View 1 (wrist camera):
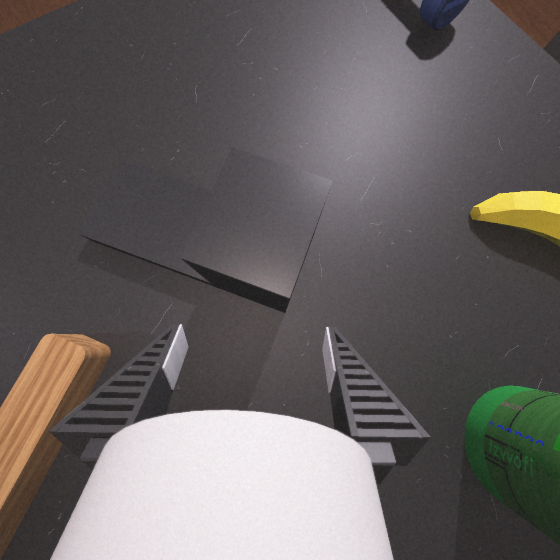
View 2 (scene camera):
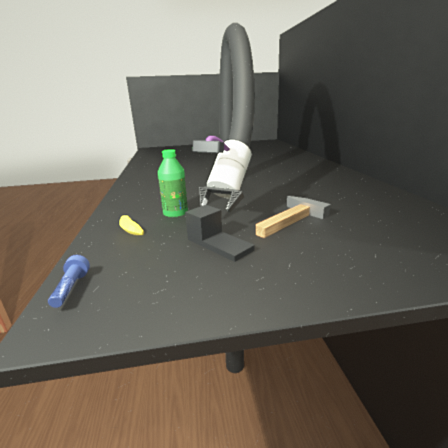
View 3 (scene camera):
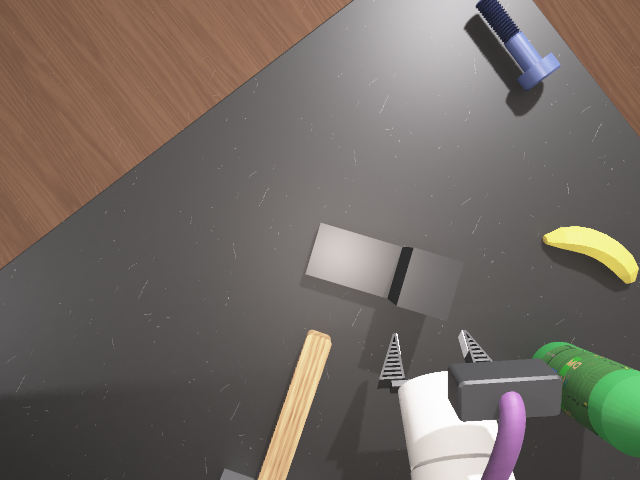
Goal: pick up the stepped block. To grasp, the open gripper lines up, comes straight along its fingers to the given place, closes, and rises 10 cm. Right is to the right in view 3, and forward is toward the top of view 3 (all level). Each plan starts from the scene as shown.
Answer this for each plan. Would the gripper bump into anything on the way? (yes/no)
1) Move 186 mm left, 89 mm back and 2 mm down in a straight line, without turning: no
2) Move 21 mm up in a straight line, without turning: no
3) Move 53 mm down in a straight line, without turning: yes
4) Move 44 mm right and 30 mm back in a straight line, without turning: no
